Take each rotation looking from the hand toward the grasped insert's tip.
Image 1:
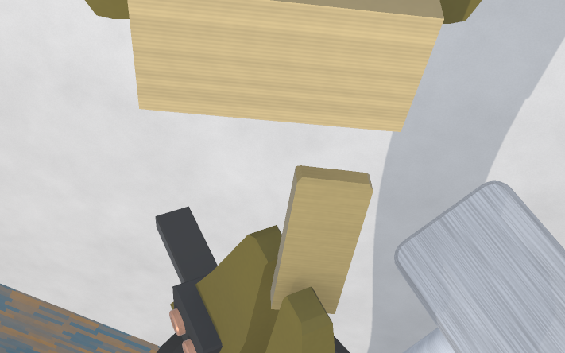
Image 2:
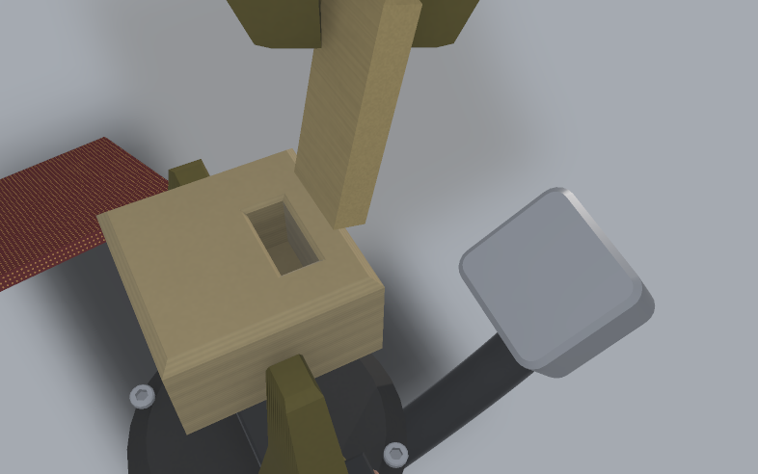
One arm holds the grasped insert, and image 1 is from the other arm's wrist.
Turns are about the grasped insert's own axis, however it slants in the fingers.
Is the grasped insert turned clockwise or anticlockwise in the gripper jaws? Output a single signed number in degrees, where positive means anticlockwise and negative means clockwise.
+27
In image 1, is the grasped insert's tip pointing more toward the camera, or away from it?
Toward
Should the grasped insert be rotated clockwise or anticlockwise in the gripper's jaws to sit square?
Clockwise
